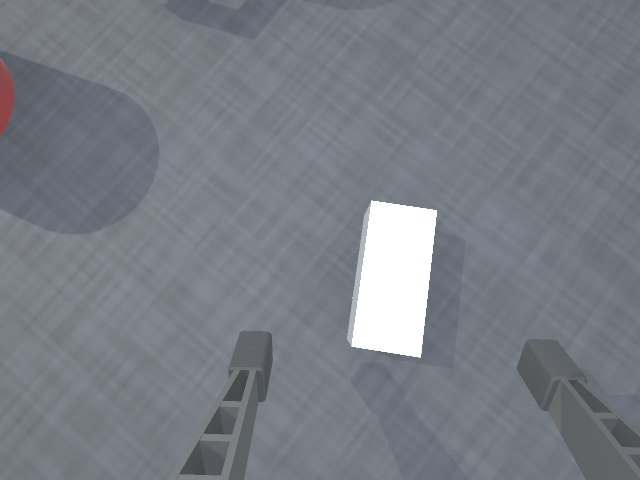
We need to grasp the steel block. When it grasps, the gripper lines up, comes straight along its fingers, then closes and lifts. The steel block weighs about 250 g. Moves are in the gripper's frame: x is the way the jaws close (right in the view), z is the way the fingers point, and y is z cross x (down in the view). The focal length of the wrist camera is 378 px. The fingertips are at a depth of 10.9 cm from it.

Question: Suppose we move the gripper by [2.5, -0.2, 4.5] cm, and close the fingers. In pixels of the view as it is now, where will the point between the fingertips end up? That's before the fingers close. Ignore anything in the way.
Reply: [441, 266]

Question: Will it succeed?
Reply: Yes.

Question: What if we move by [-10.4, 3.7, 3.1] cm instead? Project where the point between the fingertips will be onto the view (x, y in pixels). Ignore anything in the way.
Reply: [117, 358]

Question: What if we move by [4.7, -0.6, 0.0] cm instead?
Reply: [568, 338]
